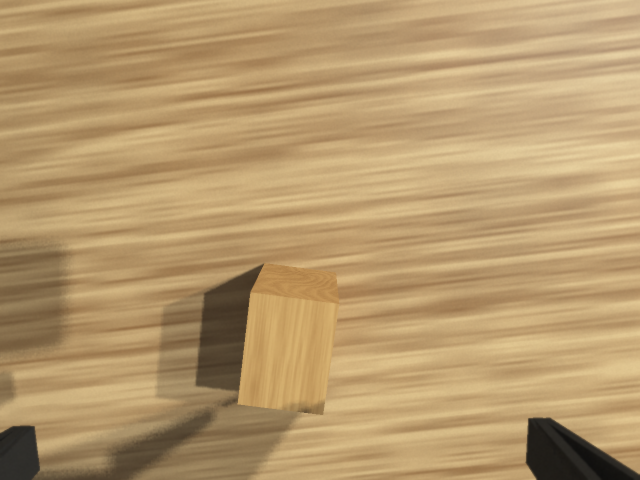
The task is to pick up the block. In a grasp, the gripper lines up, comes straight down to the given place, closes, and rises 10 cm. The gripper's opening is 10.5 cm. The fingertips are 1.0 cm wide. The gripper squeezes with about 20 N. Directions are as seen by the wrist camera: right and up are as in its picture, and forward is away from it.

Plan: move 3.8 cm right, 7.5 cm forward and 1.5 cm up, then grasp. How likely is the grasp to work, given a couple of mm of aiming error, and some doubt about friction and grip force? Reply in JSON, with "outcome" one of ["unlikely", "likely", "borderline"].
{"outcome": "borderline"}
